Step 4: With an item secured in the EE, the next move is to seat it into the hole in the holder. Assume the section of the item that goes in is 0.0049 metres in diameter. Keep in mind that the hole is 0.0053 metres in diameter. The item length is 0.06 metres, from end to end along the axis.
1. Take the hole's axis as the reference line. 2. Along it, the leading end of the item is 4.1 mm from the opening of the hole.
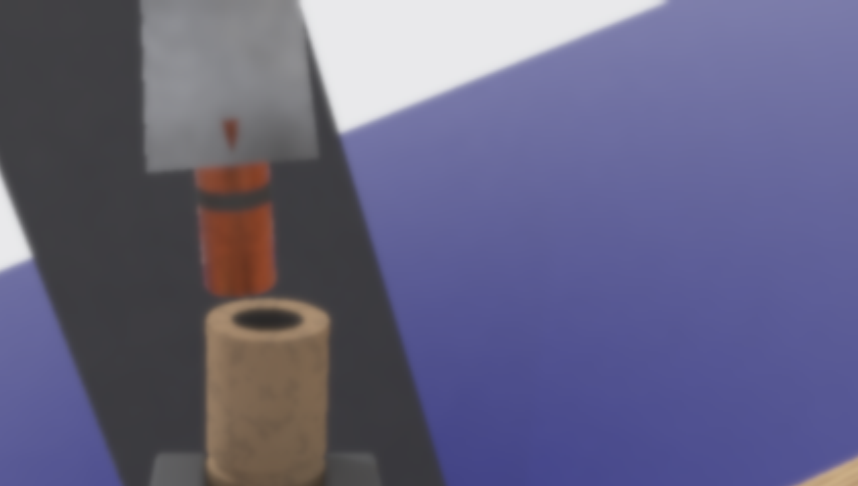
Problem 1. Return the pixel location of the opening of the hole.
(267, 319)
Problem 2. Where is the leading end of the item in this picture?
(240, 283)
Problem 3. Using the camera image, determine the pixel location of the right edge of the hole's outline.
(304, 319)
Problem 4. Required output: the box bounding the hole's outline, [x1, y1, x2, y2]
[231, 307, 304, 332]
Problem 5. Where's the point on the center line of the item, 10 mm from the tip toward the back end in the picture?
(230, 141)
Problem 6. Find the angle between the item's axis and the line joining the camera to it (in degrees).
68
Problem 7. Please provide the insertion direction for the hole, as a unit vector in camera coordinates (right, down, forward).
[-0.01, 0.90, 0.43]
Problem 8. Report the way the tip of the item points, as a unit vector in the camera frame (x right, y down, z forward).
[0.06, 0.88, 0.48]
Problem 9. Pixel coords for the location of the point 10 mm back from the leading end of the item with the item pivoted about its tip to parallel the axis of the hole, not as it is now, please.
(240, 138)
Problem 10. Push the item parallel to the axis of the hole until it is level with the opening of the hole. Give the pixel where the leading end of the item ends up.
(240, 340)
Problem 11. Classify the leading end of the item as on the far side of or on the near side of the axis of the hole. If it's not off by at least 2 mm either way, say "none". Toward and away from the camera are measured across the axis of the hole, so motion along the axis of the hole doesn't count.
near side
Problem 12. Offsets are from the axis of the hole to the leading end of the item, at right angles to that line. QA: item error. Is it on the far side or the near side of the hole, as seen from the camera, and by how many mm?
Near side, 4 mm
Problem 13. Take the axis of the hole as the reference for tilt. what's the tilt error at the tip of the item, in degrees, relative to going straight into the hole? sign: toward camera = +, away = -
-3°
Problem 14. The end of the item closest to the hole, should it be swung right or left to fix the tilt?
It should be swung left.
